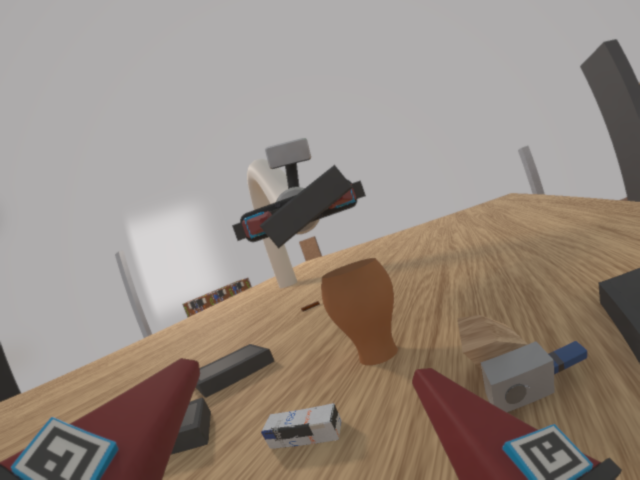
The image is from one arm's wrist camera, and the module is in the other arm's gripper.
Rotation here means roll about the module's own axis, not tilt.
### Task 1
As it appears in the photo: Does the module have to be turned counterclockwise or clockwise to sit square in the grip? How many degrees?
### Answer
20.1° clockwise
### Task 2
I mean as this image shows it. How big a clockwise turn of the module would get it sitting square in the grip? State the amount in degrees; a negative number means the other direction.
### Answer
20.1
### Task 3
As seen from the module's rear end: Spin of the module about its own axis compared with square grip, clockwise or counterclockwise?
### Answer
Clockwise
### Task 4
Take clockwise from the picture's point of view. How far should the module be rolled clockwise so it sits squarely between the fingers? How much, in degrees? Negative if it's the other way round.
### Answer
20.1
